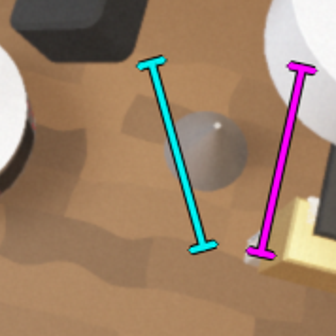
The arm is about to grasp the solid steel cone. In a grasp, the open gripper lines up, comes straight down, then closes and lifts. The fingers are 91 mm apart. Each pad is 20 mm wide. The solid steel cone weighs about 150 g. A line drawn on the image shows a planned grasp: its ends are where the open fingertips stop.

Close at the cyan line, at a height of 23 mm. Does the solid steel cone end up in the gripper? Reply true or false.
false
